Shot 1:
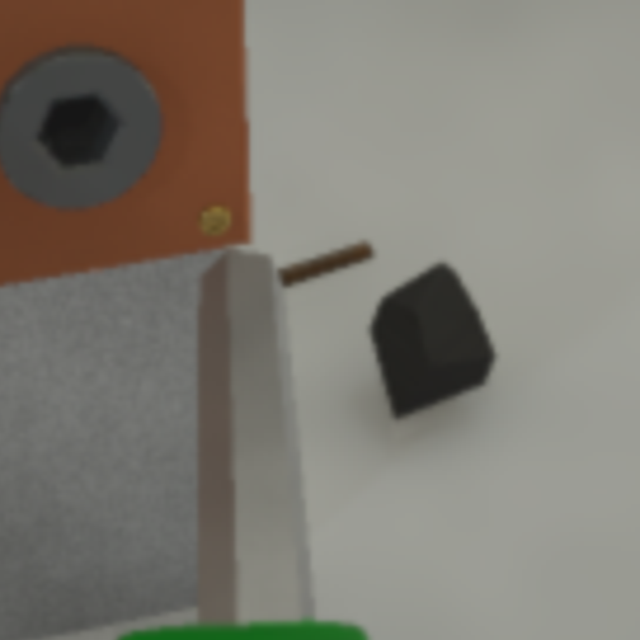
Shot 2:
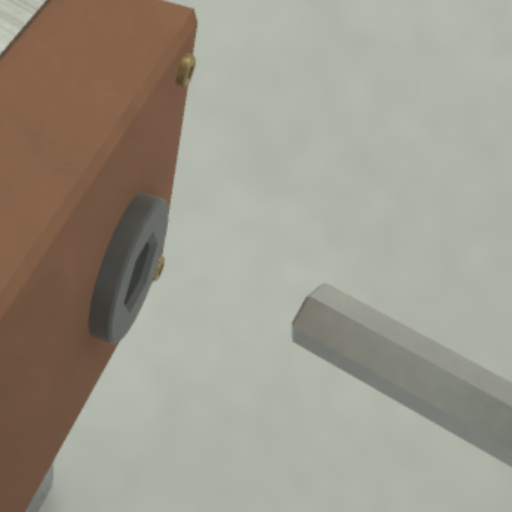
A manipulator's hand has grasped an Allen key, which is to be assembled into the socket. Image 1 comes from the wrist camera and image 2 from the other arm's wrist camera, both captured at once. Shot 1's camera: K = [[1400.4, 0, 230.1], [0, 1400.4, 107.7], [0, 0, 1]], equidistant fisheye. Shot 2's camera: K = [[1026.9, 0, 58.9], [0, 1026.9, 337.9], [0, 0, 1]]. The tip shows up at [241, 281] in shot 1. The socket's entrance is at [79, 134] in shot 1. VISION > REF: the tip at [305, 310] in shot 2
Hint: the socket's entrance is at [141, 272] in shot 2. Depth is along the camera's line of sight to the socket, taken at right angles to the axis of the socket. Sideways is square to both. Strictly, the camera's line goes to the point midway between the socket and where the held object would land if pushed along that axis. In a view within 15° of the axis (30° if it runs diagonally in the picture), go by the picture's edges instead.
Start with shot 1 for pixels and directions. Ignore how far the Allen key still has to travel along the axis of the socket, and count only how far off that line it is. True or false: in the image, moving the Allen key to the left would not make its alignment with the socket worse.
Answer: True

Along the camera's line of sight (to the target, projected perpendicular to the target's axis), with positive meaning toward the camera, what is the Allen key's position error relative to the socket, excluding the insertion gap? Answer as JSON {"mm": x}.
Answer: {"mm": -15.1}

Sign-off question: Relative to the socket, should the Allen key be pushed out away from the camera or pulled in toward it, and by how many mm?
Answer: In toward the camera, 15.1 mm

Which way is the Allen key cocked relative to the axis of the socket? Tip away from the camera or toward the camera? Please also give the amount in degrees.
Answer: away, 7 deg

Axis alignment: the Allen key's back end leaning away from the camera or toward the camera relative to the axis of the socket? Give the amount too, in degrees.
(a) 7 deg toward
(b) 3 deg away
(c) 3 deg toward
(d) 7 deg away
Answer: a

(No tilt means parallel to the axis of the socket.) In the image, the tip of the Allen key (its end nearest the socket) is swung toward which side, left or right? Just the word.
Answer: right

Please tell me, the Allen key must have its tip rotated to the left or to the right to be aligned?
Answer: To the left.

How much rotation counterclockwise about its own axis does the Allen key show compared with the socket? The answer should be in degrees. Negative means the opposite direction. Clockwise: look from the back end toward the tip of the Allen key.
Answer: -13

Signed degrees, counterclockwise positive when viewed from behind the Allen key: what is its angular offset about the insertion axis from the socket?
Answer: -13
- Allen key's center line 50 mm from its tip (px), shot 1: [255, 577]
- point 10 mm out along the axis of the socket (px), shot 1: [95, 170]
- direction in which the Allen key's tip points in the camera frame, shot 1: [-0.02, -0.39, 0.92]
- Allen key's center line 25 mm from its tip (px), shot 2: [463, 398]
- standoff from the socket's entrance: 21.6 mm
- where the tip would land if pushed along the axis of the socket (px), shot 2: [168, 263]
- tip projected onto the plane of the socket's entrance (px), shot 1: [193, 196]

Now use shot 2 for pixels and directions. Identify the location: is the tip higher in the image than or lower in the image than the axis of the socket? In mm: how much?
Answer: higher, 2.6 mm

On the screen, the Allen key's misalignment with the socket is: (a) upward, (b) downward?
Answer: (a) upward

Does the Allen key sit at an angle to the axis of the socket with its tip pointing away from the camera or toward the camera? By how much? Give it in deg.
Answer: away, 12 deg

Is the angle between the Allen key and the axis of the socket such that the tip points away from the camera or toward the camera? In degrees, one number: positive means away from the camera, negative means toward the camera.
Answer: 12
